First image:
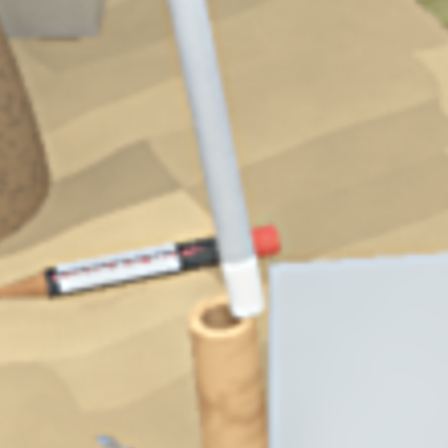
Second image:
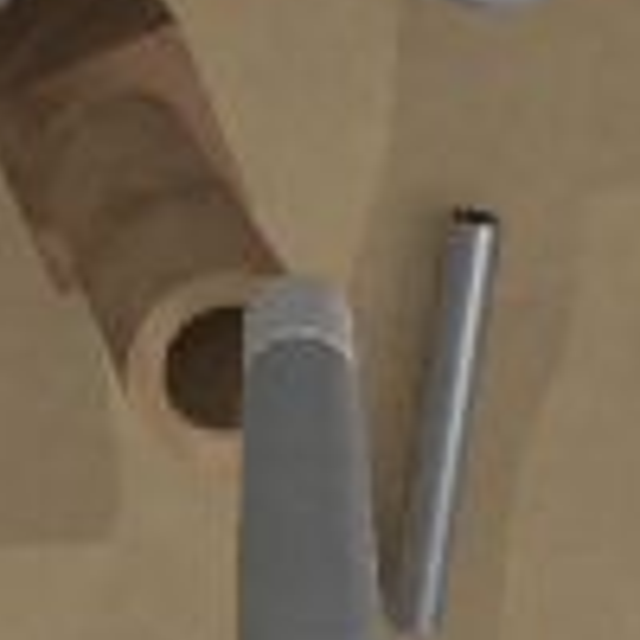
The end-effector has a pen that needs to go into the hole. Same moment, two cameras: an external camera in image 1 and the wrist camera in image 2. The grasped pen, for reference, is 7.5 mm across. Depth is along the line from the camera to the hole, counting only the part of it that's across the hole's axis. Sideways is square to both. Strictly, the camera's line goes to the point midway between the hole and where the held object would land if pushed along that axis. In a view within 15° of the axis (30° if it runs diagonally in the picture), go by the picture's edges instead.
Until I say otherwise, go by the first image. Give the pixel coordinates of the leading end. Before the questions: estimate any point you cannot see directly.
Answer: (248,311)

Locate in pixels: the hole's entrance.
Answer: (221,315)

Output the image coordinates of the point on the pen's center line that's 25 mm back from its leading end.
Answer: (228,209)

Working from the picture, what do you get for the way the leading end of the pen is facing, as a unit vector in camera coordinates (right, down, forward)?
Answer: [0.15, 0.91, 0.39]

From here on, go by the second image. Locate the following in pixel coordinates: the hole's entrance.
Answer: (229,371)

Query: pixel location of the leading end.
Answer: (297,318)

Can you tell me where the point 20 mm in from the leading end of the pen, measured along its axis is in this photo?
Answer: (301,426)

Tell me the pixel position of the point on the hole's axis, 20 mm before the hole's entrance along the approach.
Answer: (290,485)

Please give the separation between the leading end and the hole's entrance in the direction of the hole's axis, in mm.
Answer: 2

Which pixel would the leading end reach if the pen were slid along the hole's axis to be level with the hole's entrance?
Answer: (291,310)

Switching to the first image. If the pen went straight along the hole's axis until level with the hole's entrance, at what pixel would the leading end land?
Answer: (249,318)

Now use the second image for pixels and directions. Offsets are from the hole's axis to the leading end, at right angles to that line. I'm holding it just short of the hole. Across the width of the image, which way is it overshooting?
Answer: To the right.

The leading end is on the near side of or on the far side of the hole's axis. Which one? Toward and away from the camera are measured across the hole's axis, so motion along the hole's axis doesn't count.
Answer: near side

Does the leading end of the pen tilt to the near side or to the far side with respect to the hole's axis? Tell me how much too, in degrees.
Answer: 6° to the far side
